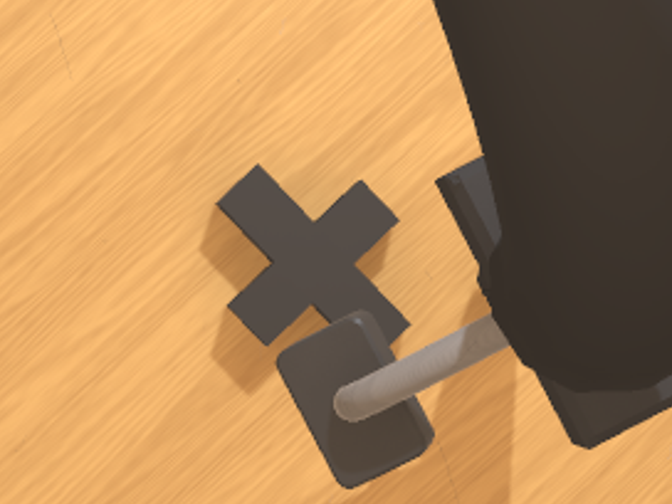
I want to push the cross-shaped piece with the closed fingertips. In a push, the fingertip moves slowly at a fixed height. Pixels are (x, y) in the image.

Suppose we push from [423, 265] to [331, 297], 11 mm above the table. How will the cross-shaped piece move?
It slides, and turns clockwise by about 25° (seen from above).
